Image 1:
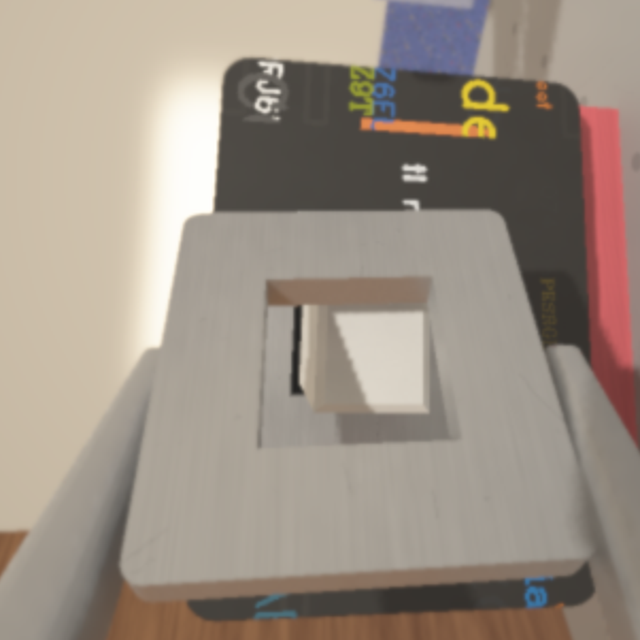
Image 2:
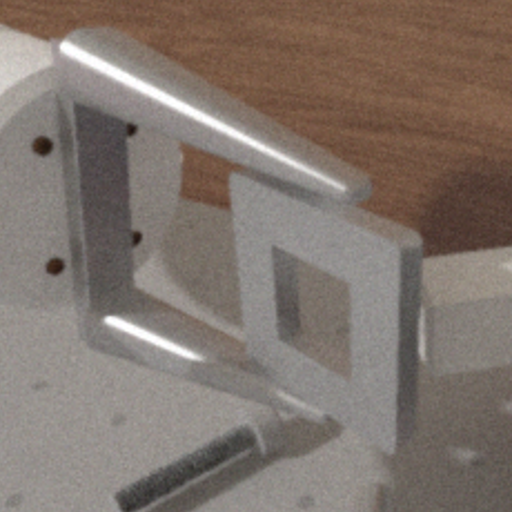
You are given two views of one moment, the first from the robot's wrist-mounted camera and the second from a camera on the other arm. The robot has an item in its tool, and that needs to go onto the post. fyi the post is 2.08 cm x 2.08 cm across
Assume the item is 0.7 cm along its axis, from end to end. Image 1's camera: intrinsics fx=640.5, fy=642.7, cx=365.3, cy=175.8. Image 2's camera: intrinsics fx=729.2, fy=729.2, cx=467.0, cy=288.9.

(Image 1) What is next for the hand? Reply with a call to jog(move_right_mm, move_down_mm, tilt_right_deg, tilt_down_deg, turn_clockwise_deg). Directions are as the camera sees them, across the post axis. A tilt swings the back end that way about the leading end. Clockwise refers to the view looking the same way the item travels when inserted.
jog(6.6, -2.4, 4, 35, 2)
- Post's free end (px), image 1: (375, 352)
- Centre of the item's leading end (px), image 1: (352, 377)
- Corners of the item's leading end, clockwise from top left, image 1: (189, 240), (492, 236), (587, 575), (128, 604)
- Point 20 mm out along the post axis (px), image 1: (397, 360)
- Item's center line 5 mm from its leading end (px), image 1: (354, 359)
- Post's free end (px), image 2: (416, 318)
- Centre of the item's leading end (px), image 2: (334, 302)
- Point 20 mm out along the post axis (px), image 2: (334, 331)
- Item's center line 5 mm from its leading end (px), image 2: (317, 310)
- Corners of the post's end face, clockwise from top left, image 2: (407, 269), (424, 308), (425, 369), (409, 327)
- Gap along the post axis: 19 mm
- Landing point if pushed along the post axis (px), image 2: (413, 290)
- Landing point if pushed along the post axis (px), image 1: (338, 366)
